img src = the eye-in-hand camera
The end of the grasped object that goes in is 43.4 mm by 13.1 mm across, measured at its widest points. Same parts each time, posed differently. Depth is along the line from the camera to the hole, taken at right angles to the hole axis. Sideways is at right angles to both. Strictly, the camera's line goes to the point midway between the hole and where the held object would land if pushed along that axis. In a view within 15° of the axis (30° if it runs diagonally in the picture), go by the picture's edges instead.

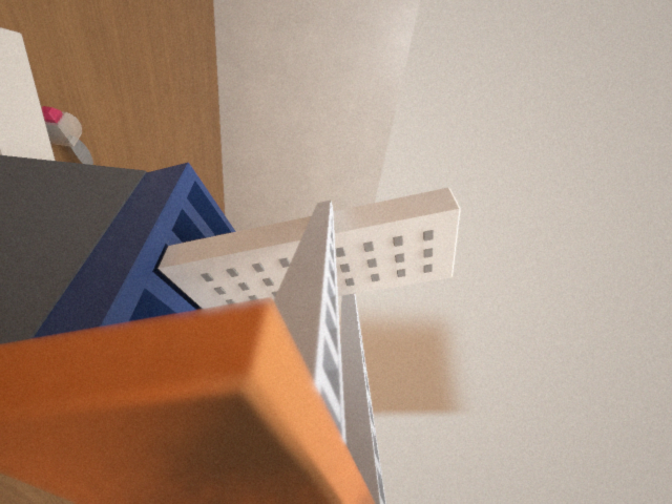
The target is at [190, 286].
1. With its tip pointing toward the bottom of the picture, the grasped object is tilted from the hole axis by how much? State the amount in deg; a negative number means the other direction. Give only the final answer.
0

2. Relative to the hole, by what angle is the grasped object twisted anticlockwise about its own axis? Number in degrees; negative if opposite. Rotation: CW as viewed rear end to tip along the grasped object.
0

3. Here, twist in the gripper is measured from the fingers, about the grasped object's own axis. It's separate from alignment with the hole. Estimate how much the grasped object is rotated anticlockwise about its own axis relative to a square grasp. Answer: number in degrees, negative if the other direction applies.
+13

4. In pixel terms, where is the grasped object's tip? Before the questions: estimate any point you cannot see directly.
[191, 284]

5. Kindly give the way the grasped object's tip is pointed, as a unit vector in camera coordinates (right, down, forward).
[-0.97, 0.18, 0.13]

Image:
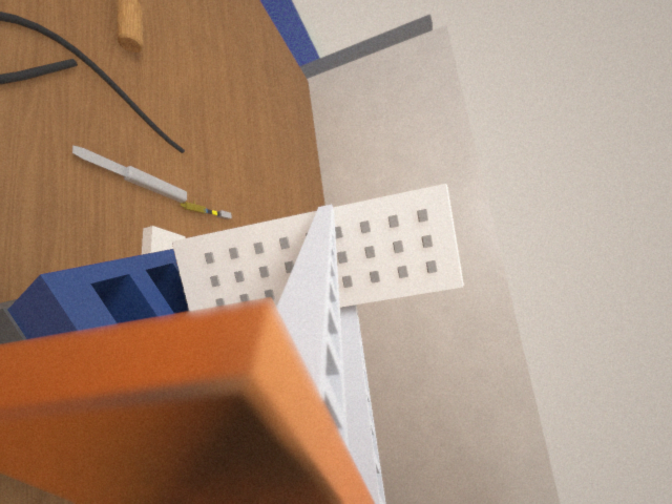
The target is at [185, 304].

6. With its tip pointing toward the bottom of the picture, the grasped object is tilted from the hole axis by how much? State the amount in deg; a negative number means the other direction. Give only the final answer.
-25

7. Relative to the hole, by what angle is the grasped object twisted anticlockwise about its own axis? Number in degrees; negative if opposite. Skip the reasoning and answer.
0

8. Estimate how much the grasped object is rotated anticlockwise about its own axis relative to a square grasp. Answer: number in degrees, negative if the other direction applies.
-30

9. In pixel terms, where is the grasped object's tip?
[190, 284]

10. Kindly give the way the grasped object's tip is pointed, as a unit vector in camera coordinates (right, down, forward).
[-0.97, 0.18, 0.13]

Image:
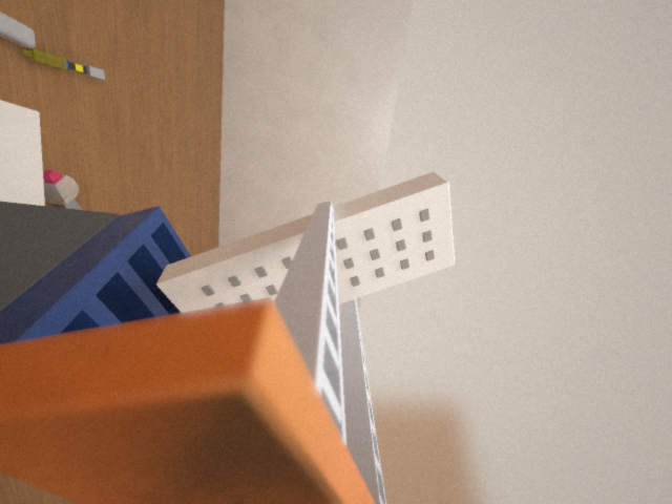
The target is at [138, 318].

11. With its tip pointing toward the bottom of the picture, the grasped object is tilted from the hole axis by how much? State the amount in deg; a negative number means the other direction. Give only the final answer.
+7

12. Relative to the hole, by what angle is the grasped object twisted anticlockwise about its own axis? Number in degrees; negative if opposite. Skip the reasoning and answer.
+1

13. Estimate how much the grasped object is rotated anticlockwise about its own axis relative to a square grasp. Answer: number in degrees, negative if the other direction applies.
0

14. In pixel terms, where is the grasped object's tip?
[189, 309]

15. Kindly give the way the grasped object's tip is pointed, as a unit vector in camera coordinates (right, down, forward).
[-0.94, 0.33, 0.03]

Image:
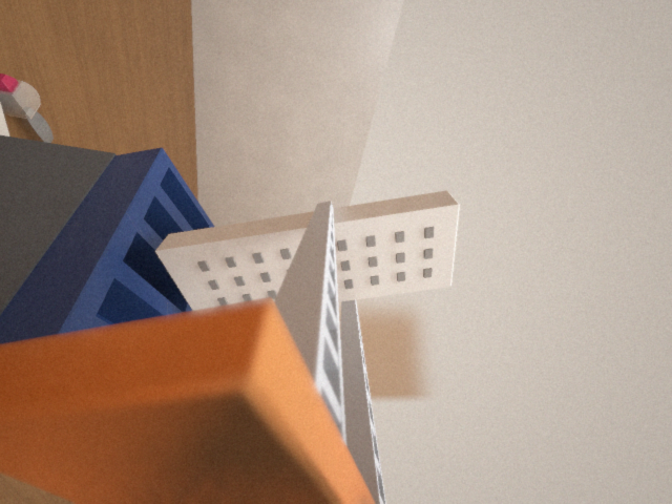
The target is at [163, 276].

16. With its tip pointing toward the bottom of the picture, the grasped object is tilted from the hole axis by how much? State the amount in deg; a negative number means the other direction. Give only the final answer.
0

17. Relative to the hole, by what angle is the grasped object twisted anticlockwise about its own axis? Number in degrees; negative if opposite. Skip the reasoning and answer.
-15

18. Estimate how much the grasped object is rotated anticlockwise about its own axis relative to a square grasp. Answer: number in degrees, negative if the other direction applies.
0

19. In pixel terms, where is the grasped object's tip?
[183, 280]

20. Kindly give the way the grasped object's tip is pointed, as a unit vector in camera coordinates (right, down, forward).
[-0.99, 0.15, 0.06]

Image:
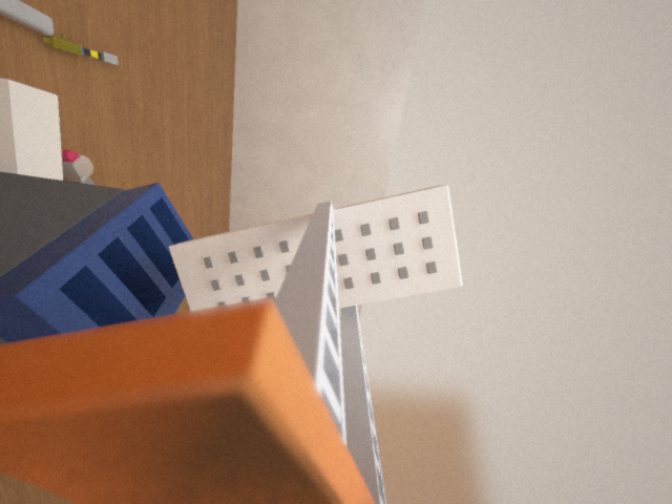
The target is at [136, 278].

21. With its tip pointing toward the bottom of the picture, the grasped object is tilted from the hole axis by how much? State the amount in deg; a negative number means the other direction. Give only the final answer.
+1

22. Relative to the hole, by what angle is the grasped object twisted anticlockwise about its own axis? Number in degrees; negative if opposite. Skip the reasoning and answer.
-24

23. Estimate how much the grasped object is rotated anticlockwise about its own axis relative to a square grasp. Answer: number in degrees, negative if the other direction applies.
-24

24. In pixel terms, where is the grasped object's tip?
[190, 286]

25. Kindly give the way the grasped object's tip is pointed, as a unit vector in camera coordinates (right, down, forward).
[-0.97, 0.20, 0.12]
